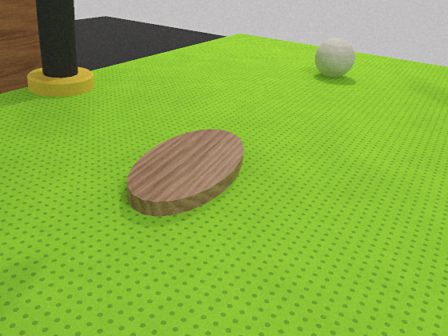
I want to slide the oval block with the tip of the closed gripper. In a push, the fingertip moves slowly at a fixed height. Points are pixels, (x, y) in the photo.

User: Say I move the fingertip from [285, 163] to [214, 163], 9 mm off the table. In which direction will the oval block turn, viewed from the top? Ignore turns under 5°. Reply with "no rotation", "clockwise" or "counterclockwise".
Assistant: no rotation
